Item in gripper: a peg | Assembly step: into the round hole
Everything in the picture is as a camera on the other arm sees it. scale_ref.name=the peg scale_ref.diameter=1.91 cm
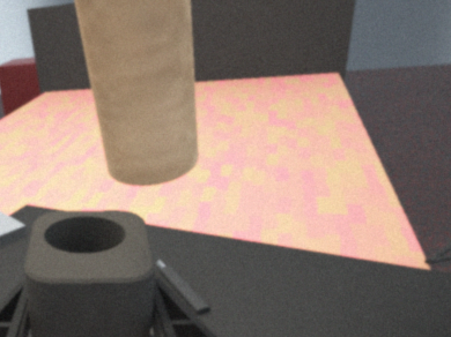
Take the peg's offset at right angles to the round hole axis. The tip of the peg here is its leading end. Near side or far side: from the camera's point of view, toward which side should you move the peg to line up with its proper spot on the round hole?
Far side
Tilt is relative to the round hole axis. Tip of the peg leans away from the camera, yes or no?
Yes
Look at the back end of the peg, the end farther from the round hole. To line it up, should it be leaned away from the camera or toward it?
Away
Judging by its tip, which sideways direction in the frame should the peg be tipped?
Left
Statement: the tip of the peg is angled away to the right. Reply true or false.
true
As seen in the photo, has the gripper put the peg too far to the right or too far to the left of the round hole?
It has put it too far to the right.
